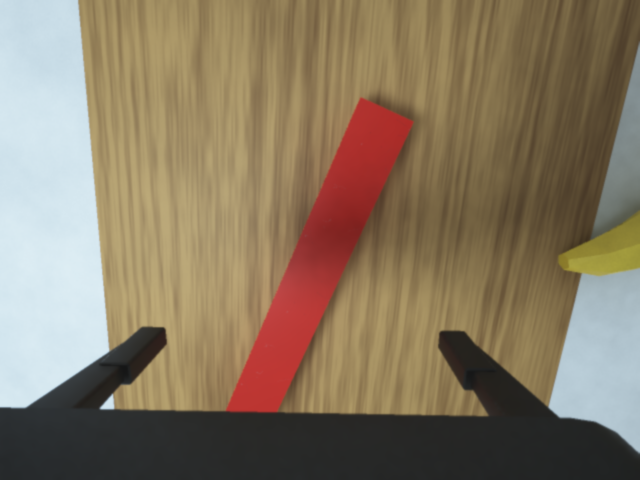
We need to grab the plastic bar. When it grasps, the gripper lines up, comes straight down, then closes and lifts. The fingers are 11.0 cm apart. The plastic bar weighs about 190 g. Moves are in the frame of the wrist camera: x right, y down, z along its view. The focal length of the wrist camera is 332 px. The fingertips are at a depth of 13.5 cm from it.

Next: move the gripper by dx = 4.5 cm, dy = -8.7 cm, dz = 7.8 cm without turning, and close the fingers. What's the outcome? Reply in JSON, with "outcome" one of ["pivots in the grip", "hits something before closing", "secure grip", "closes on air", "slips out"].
{"outcome": "pivots in the grip"}

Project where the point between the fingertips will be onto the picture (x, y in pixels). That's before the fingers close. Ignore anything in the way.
(377, 166)
